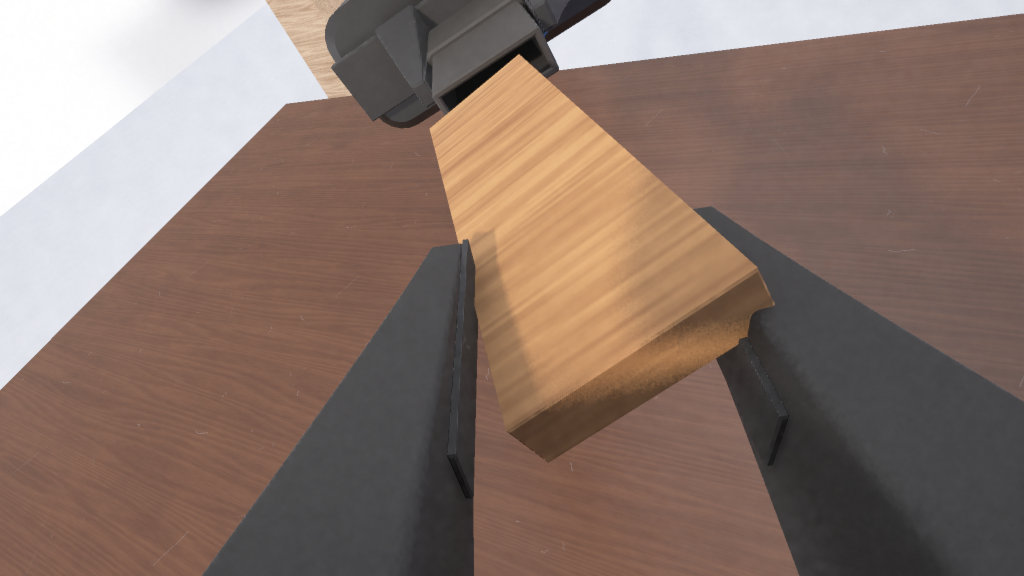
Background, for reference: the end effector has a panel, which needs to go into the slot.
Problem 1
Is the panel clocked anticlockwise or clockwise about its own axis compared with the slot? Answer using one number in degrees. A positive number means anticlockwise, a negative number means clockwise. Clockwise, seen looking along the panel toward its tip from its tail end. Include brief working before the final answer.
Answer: Across its tip, its midline runs from (439, 140) to (527, 67)
Matched to the slot, that would run from (436, 136) to (530, 72)
So it's rolled about 5° anticlockwise
Answer: 5
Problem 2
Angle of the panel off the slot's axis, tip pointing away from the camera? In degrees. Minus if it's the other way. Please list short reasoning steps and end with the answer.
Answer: If it were straight, the panel would be seen about 18° from end-on
It's seen about 18° from end-on
Its tail end leans 18 - 18 = 0°
Answer: 0
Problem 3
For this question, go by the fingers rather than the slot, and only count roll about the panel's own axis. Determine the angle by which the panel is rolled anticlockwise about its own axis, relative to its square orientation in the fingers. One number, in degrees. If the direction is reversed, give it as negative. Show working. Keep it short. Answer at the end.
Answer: Across its tip, its midline runs from (439, 140) to (527, 67)
Square in the fingers, that would run from (427, 117) to (536, 92)
So it's rolled about 26° anticlockwise
Answer: 26
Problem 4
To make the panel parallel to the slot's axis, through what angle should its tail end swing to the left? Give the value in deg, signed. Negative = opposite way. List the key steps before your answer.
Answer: Tip at (482, 104)
50 mm back along its center line: (544, 208)
If it were straight, that would be at (510, 225)
The difference has a component of 36.5 px to the right
At about 7.47 px/mm, that's 36.5 / 7.47 = 4.9 mm
Its tail end leans asin(4.9 / 50) = 6° that way, so its tip points to the left
Answer: 6
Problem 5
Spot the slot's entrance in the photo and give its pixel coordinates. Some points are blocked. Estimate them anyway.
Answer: (495, 83)
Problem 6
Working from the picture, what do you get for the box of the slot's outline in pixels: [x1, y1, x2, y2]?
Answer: [440, 36, 551, 125]
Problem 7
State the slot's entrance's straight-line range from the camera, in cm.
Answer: 12.4 cm
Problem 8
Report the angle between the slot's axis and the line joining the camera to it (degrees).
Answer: 17 degrees
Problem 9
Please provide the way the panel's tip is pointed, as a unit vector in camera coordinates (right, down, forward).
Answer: [-0.21, -0.57, 0.80]
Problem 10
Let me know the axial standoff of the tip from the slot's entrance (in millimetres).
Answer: 10.4 mm
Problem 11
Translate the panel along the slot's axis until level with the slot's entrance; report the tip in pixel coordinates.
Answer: (479, 90)
